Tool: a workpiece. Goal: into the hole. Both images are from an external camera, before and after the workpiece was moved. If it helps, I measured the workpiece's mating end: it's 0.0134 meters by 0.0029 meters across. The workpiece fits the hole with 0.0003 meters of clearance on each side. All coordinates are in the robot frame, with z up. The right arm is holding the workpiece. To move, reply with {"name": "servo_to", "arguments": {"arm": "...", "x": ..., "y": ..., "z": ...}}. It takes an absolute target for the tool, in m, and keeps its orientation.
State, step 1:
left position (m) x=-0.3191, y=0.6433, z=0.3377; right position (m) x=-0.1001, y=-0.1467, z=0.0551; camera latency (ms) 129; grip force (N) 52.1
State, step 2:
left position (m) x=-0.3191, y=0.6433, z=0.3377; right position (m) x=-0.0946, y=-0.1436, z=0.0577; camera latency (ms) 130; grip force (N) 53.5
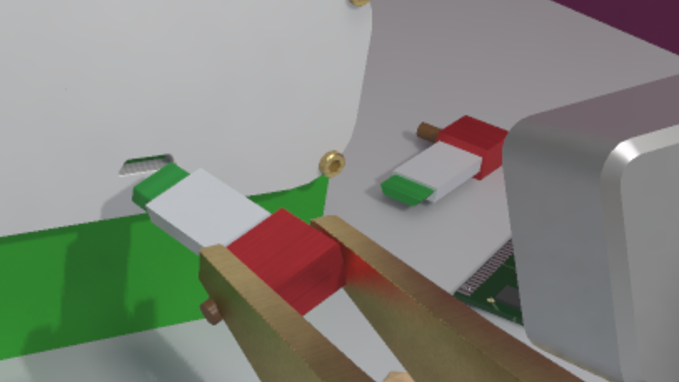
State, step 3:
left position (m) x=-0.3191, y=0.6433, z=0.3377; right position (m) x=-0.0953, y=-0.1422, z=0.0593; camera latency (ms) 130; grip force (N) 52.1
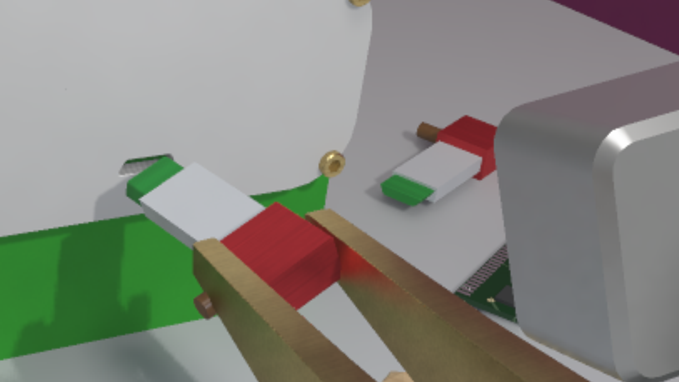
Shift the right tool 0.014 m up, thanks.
{"name": "servo_to", "arguments": {"arm": "right", "x": -0.0953, "y": -0.1422, "z": 0.0733}}

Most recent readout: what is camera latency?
130 ms
